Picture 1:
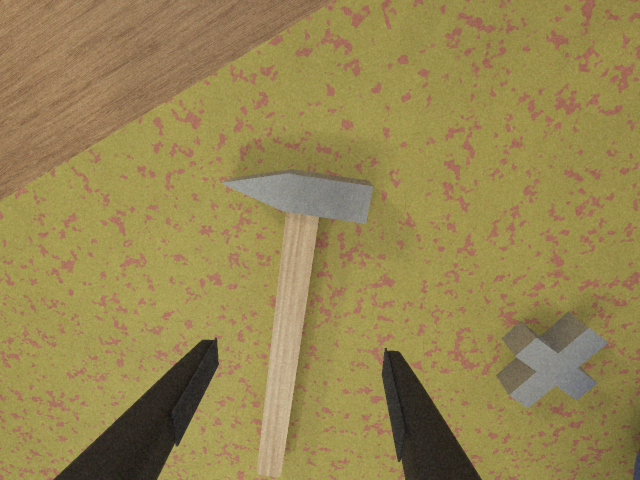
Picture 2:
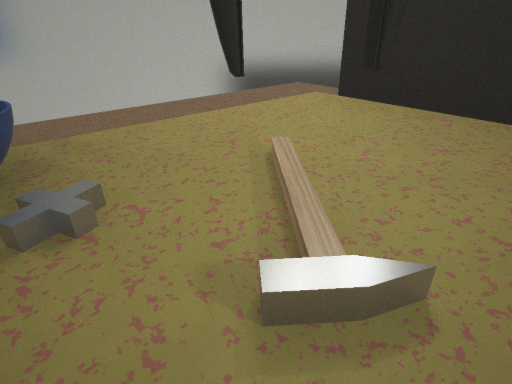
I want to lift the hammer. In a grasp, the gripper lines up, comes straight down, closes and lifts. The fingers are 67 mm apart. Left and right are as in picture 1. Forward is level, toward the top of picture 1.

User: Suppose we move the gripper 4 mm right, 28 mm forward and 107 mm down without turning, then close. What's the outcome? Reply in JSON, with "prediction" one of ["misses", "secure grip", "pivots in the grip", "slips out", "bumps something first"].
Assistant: {"prediction": "secure grip"}

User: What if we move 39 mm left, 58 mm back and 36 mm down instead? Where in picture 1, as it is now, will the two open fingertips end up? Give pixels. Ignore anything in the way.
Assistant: (180, 395) and (298, 403)

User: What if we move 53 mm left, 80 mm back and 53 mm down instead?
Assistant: (175, 402) and (279, 409)

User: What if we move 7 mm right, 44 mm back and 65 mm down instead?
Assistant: (270, 345) and (376, 351)

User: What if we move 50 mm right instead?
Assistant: (340, 354) and (510, 365)
